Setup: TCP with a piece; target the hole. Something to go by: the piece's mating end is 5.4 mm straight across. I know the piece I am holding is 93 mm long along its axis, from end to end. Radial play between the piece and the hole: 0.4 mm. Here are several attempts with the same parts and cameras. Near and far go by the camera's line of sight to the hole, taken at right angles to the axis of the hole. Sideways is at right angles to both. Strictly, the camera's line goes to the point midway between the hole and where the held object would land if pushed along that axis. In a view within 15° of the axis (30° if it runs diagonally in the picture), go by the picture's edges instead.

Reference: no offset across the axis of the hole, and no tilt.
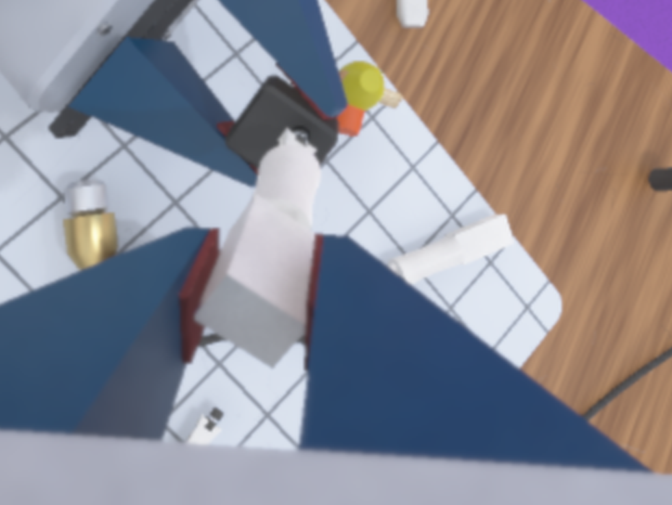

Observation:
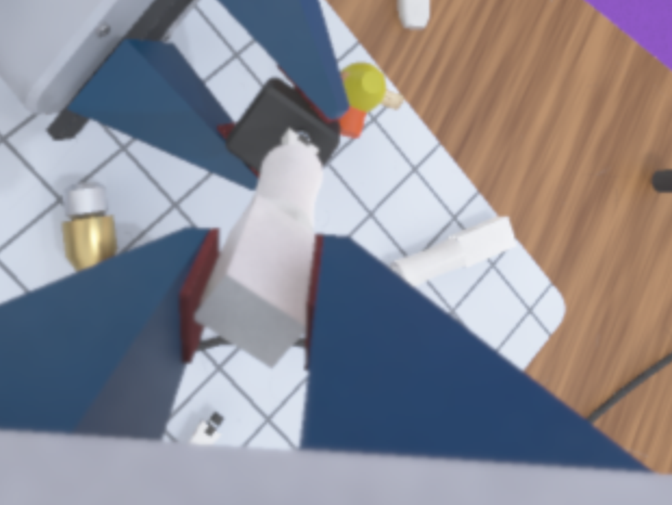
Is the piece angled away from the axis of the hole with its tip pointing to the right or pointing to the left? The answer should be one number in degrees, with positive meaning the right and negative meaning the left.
1
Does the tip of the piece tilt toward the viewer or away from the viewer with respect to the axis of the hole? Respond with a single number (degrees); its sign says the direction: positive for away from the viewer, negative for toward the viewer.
0
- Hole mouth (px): x=301, y=138

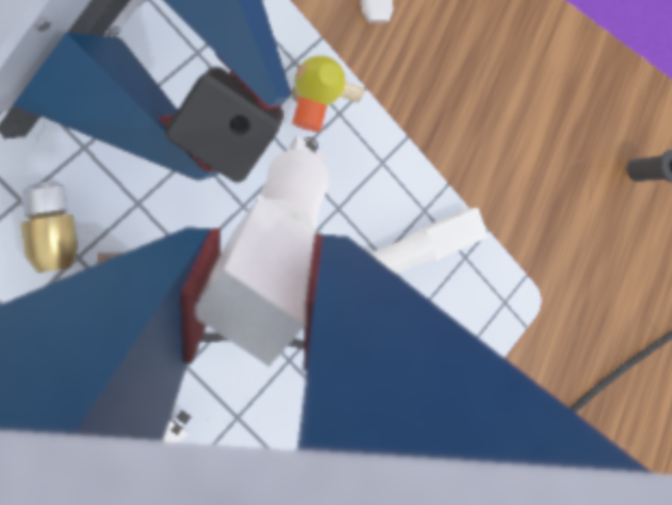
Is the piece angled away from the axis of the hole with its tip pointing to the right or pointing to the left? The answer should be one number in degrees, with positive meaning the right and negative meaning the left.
2
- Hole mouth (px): x=239, y=125
